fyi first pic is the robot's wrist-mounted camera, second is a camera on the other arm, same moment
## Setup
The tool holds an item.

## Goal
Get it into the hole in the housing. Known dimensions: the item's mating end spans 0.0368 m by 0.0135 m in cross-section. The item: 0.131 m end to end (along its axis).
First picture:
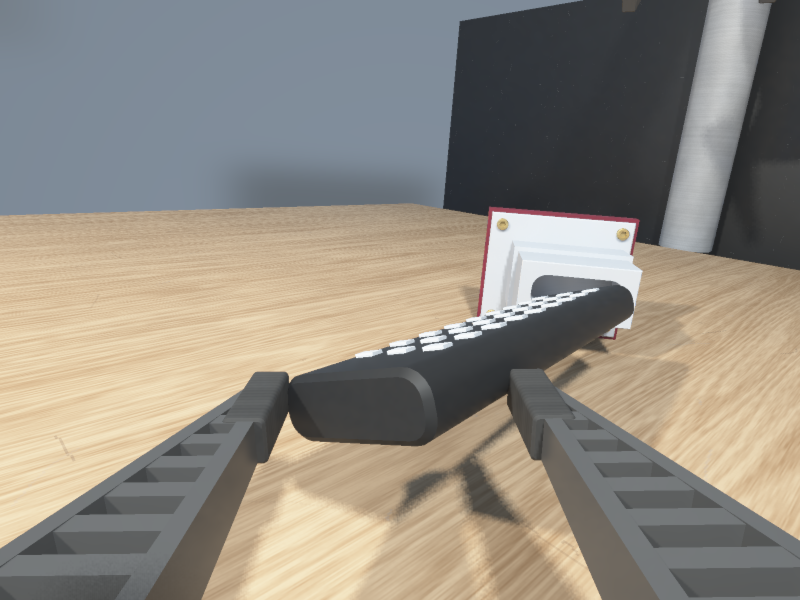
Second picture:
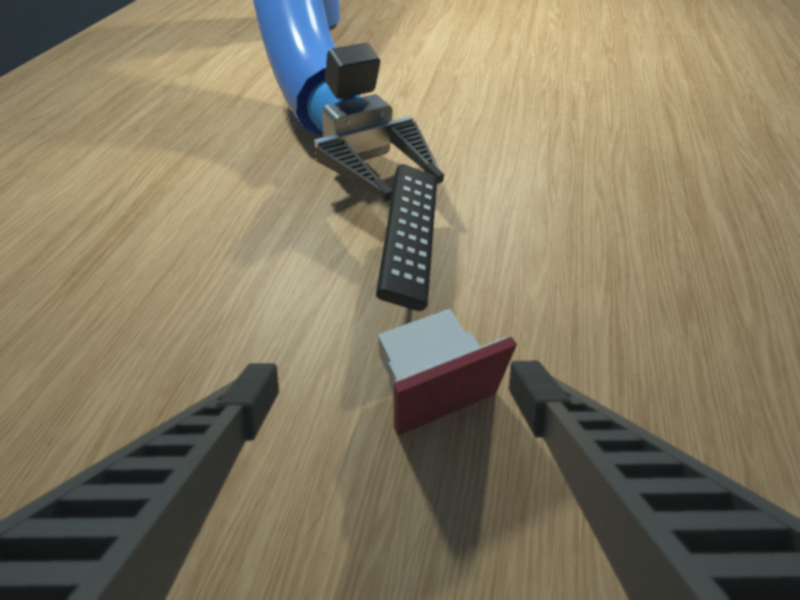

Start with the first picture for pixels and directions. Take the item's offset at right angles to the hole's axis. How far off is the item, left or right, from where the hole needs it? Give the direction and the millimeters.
2.2 mm left
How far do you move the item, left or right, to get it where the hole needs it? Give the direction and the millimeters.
2.2 mm right
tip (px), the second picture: [401, 302]
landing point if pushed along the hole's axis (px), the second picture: [417, 329]
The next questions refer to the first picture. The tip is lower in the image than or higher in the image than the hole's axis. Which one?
higher
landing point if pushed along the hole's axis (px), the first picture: [571, 290]
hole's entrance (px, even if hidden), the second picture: [414, 332]
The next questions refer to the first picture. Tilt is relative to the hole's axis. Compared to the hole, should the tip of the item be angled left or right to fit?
Left.
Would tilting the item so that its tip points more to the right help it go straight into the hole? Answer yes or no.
no
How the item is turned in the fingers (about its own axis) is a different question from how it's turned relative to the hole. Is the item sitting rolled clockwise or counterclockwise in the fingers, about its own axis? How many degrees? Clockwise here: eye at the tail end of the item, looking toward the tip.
13 degrees counterclockwise
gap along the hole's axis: 24.8 mm
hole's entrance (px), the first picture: [576, 295]
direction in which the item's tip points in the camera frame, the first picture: [0.61, -0.13, 0.78]
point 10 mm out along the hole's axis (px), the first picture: [581, 301]
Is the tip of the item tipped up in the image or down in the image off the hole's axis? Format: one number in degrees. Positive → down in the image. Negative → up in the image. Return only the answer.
5
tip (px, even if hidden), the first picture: [583, 307]
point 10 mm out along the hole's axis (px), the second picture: [407, 320]
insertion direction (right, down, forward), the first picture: [0.14, -0.27, 0.95]
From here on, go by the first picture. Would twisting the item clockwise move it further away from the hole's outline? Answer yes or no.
No
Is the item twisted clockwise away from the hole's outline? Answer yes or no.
No
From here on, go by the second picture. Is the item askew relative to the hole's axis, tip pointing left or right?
left
